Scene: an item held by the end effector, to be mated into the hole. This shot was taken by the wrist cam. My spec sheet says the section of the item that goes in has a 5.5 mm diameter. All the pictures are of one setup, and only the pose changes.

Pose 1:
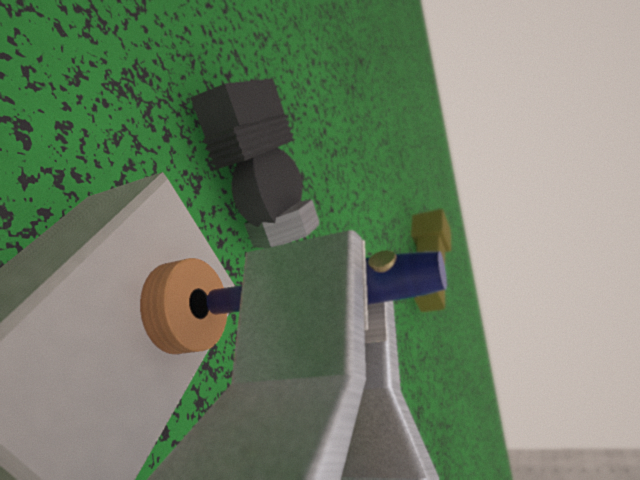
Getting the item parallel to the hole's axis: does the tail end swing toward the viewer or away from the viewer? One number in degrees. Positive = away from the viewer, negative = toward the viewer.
-3.5
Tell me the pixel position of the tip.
[214, 302]
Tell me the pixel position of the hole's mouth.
[199, 303]
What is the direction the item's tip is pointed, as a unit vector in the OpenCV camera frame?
[-0.92, 0.16, 0.37]

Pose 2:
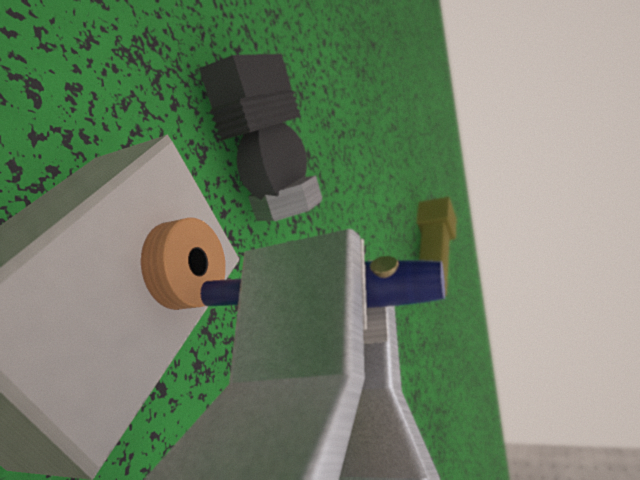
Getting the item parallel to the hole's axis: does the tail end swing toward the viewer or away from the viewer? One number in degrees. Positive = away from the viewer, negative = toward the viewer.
-8.2
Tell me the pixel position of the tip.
[207, 293]
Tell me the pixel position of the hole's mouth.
[198, 261]
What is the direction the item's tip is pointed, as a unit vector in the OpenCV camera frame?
[-0.95, 0.08, 0.31]

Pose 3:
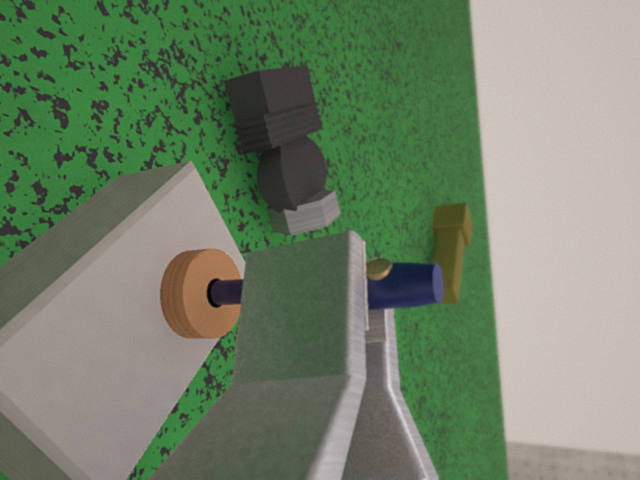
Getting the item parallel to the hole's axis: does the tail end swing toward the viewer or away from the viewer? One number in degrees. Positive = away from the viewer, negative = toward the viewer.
0.0
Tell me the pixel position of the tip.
[219, 292]
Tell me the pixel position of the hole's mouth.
[216, 292]
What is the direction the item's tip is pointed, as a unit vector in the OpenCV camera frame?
[-0.88, 0.08, 0.46]

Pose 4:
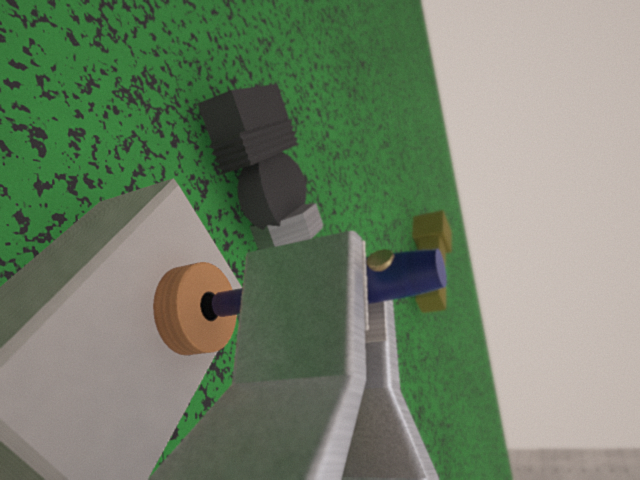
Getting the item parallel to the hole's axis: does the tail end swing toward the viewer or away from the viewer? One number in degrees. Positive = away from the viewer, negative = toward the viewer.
0.0
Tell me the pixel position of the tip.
[219, 304]
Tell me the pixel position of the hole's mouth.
[210, 306]
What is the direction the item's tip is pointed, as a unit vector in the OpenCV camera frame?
[-0.89, 0.19, 0.42]

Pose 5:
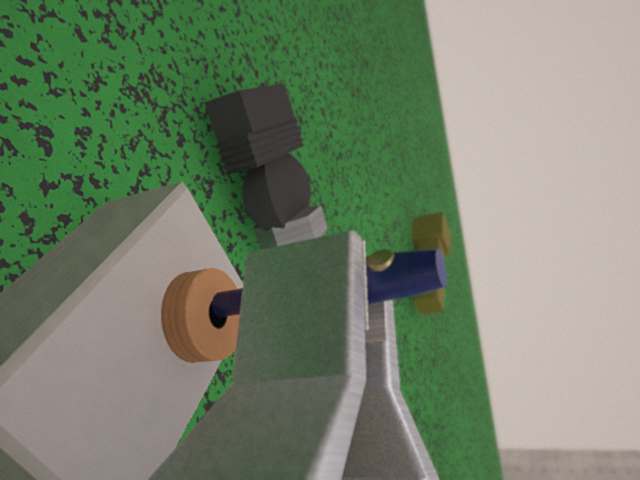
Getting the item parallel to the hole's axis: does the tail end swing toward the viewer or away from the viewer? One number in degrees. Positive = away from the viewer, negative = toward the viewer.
+0.7
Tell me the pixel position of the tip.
[219, 304]
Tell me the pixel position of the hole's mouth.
[218, 313]
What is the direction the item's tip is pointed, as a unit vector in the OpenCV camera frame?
[-0.89, 0.19, 0.42]

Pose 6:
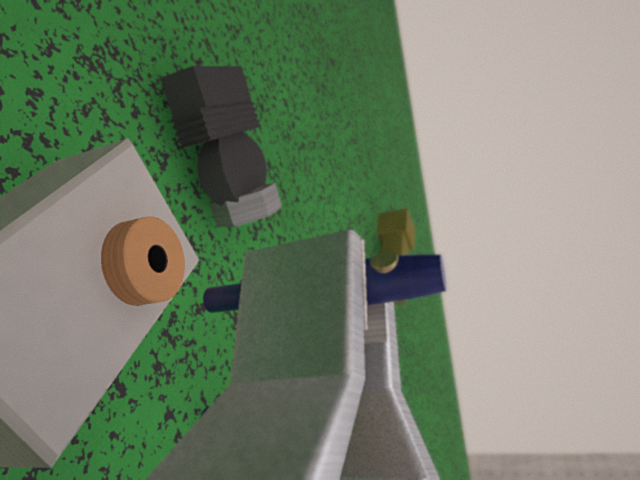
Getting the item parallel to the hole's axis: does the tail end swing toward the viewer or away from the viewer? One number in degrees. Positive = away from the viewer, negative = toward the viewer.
-3.3
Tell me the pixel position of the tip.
[209, 300]
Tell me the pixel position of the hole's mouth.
[157, 258]
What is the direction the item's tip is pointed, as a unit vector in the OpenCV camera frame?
[-0.94, 0.14, 0.32]
